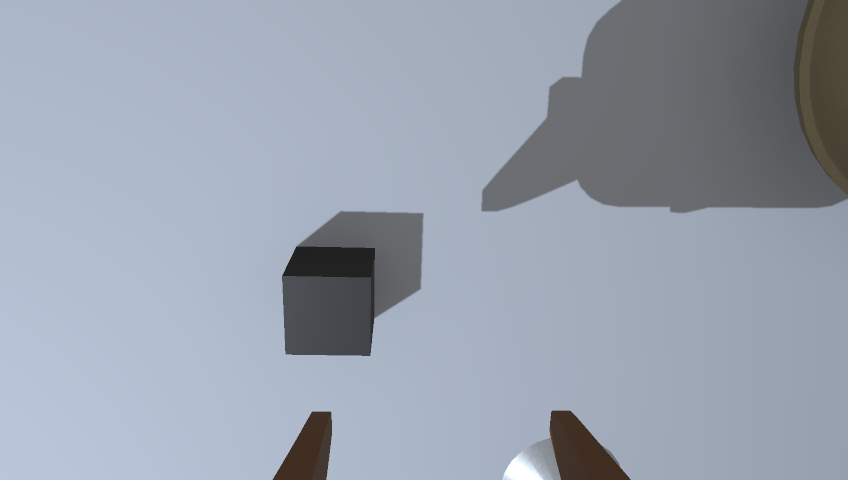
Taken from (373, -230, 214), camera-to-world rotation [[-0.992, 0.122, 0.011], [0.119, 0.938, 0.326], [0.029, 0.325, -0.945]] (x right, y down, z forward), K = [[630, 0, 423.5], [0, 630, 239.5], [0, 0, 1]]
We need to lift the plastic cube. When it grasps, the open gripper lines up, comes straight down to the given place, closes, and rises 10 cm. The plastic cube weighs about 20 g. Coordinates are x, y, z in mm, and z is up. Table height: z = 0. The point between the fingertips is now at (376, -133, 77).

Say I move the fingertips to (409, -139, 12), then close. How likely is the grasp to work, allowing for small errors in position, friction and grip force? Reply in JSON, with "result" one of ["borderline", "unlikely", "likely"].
{"result": "likely"}
